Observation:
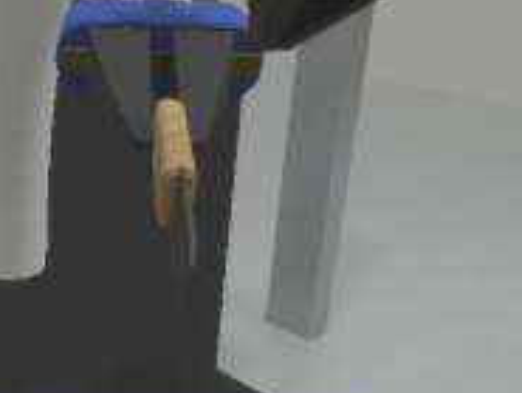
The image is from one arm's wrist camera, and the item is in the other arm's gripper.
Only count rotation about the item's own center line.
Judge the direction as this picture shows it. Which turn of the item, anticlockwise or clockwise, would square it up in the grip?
Anticlockwise

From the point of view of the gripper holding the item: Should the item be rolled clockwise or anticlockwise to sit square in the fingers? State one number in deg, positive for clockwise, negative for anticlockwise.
4

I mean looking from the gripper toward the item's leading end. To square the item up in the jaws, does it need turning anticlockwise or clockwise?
Clockwise
